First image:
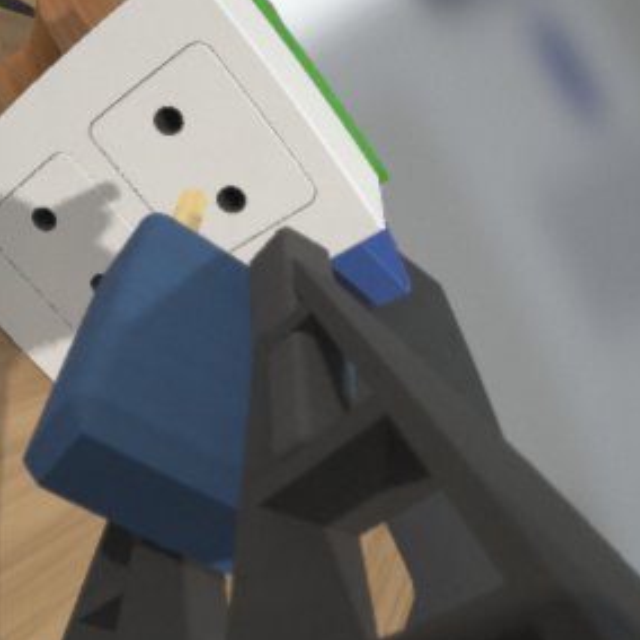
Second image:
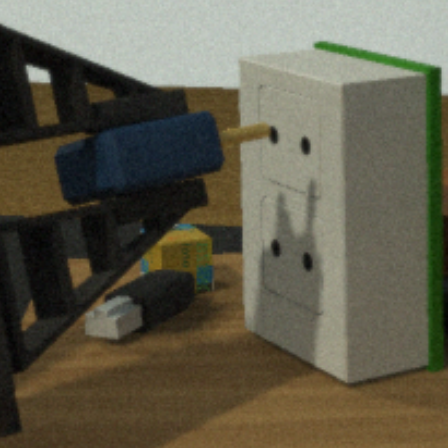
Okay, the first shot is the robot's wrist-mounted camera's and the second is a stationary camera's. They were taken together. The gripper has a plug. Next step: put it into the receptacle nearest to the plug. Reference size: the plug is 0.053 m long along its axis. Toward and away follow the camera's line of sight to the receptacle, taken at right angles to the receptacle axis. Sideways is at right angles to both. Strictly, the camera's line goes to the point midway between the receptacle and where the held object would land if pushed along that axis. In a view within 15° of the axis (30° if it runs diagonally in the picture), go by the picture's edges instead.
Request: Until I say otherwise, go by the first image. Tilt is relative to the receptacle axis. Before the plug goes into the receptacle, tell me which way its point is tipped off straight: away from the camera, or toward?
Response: Toward
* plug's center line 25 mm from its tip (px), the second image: (173, 151)
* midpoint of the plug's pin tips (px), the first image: (243, 230)
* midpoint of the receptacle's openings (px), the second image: (289, 140)
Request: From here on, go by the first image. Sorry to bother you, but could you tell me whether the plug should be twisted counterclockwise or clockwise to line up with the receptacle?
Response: Clockwise
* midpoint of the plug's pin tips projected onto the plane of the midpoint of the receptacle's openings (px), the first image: (257, 187)
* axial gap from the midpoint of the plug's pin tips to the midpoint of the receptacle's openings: 19 mm
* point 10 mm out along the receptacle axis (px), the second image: (259, 144)
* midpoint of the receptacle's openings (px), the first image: (200, 160)
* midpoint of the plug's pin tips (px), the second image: (249, 134)
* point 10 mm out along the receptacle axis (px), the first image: (189, 179)
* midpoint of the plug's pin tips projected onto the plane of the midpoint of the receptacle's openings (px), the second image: (306, 127)
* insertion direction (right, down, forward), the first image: [0.18, -0.58, 0.80]
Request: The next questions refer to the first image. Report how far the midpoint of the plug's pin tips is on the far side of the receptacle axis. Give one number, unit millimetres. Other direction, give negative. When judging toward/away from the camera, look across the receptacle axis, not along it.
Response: 0
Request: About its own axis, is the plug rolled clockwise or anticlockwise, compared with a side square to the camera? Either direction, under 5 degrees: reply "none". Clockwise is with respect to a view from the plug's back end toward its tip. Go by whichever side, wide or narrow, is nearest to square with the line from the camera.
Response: clockwise
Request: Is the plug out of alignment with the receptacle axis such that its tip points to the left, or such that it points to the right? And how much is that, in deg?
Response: 4 degrees left
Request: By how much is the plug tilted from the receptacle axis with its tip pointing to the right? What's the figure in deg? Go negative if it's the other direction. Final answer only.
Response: -4
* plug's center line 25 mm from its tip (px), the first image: (222, 333)
